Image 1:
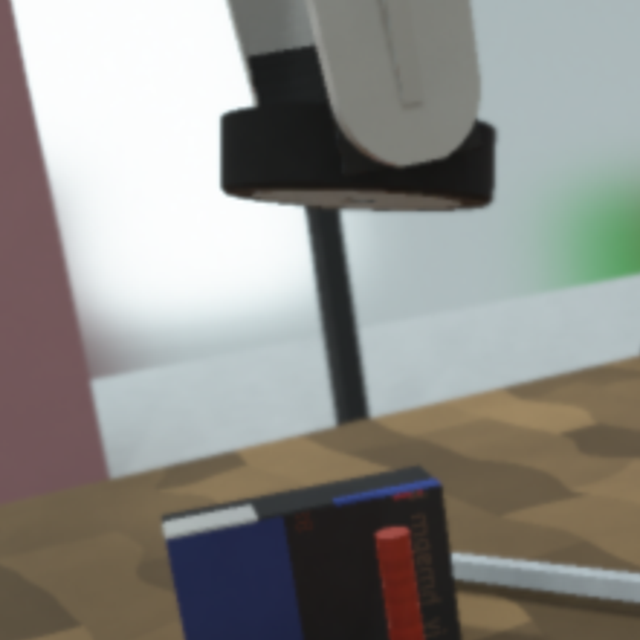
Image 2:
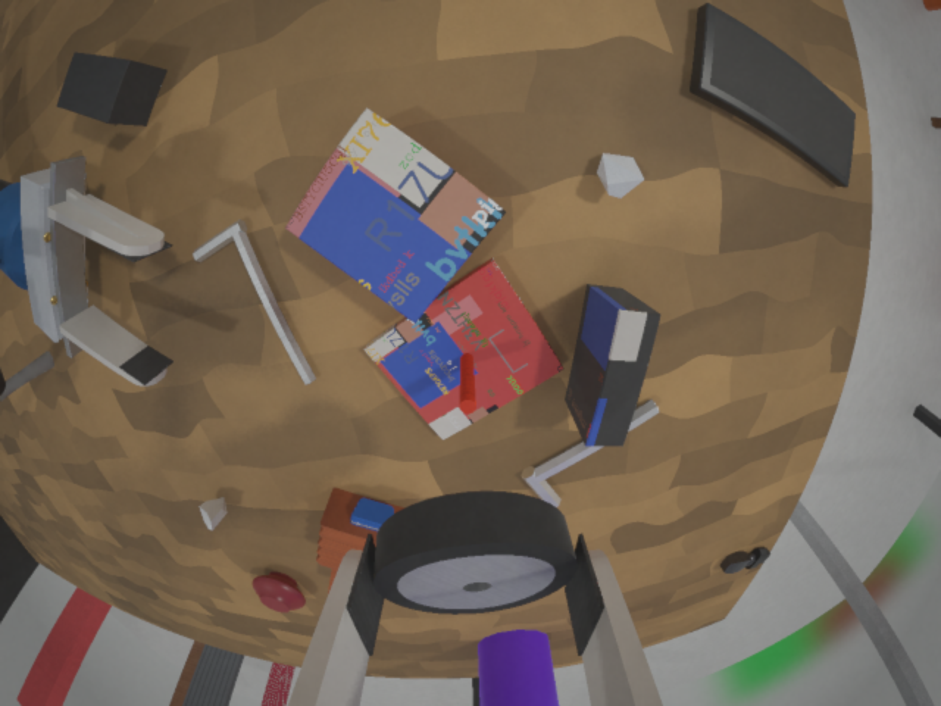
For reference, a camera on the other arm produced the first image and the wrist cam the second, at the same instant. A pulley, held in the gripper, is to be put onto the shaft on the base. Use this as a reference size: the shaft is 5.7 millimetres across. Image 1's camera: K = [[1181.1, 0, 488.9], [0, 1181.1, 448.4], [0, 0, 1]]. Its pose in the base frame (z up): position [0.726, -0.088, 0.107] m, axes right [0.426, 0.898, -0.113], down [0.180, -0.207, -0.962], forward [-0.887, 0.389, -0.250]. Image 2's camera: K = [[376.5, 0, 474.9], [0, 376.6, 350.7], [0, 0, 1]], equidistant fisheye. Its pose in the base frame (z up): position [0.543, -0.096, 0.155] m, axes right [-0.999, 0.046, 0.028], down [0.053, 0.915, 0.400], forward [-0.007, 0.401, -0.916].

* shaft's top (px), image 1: (392, 532)
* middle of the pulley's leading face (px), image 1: (357, 200)
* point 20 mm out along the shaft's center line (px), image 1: (375, 417)
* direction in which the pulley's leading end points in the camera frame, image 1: [-0.03, 0.99, 0.13]
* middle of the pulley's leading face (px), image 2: (472, 541)
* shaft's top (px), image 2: (467, 407)
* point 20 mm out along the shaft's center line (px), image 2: (468, 442)
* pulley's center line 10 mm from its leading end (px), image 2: (476, 580)
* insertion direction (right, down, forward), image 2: [-0.03, -0.40, 0.92]
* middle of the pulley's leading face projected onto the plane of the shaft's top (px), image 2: (469, 412)
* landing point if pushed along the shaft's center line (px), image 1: (403, 529)
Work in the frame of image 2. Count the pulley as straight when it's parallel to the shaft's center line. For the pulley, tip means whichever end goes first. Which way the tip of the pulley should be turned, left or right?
It should be turned to the right.
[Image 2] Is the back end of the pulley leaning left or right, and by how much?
Right, 4°
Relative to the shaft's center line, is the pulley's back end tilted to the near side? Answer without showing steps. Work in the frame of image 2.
no
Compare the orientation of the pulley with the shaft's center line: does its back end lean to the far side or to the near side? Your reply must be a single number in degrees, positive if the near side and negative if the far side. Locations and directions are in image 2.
-11
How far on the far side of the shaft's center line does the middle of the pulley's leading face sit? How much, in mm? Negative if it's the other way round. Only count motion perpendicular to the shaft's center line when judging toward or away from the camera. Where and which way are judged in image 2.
2.1
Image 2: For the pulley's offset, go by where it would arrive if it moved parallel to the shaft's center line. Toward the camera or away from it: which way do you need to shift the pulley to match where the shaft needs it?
Toward
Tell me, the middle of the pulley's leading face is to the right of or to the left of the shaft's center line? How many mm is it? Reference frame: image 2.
0.3 mm right
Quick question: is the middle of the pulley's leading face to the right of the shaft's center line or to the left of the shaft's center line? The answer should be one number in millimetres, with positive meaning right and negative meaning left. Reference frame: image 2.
0.3
